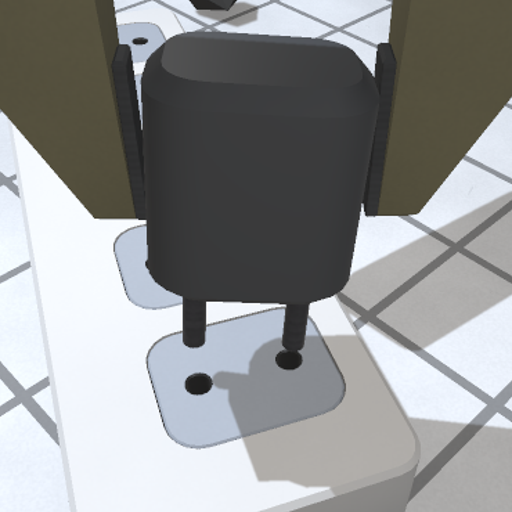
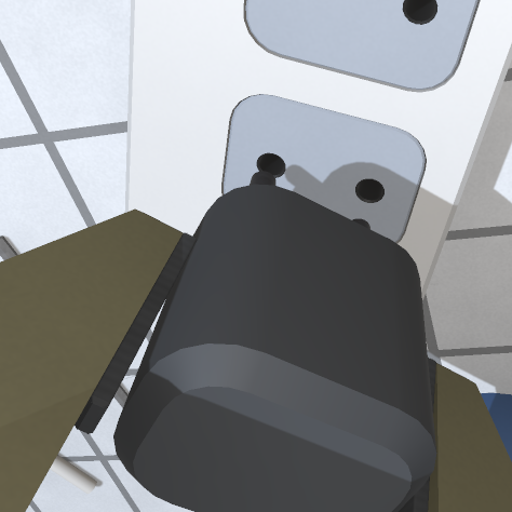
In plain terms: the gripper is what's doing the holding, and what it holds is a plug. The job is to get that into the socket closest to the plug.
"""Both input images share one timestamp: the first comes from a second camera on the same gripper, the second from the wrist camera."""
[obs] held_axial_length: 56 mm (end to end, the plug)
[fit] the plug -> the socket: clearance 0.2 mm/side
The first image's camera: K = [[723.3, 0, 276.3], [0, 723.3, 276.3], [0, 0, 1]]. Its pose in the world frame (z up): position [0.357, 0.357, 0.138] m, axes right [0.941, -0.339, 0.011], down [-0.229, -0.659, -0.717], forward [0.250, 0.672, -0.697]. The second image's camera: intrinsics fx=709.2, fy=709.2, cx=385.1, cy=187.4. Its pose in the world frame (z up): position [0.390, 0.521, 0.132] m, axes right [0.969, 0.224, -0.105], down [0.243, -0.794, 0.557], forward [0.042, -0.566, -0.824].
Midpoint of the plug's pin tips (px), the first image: [243, 343]
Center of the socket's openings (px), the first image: [244, 371]
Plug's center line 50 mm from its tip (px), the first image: [259, 99]
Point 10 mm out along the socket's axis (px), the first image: [243, 338]
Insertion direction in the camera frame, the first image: [-0.01, 0.72, 0.70]
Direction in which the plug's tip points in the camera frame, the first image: [-0.08, 0.79, 0.60]
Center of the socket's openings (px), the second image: [320, 178]
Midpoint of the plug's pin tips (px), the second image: [312, 204]
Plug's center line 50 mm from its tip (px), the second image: [280, 429]
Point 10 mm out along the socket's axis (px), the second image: [310, 209]
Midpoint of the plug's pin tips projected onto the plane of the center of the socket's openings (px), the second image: [320, 178]
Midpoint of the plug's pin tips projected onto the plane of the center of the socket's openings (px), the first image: [244, 371]
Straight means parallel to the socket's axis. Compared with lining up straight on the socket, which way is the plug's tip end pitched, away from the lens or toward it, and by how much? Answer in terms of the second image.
Away from the lens, 5.8°
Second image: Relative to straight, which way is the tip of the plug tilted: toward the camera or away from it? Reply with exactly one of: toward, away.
away
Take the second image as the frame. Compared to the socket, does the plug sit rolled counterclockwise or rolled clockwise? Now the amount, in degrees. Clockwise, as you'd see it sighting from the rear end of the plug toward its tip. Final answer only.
Clockwise, 17.8°
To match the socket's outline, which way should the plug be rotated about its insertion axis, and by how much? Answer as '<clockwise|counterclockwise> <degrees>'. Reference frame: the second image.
counterclockwise 17.8
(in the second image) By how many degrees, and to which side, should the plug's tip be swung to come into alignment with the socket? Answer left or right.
5.4 degrees, right
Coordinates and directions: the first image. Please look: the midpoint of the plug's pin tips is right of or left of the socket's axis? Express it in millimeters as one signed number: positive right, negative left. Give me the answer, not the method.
0.0
